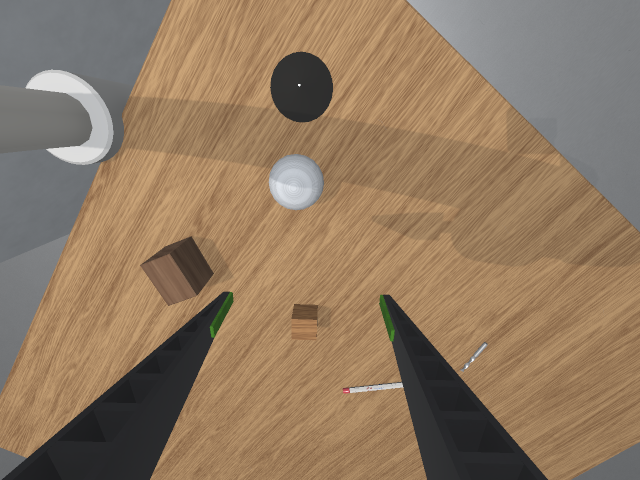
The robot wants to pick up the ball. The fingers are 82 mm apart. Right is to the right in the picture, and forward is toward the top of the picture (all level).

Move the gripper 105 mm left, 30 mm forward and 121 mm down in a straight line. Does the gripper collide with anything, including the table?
No.
